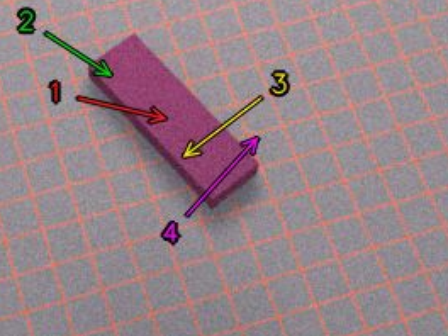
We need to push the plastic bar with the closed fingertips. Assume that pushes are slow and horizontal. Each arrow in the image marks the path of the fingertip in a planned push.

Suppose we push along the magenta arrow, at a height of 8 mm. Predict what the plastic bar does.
It slides, and turns counterclockwise by about 45° (seen from above).
